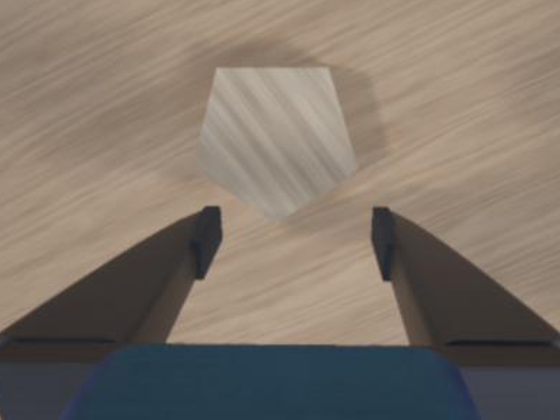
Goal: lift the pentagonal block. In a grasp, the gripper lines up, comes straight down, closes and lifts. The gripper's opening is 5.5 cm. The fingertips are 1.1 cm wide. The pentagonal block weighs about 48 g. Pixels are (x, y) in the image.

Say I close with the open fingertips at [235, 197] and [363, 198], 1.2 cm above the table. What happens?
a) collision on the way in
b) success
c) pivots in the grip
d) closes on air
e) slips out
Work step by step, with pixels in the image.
Way in: clear.
The fingers overlap it by 2.1 cm from their tips.
They meet a corner or a slope.
That's too steep for friction to hold.
Answer: e
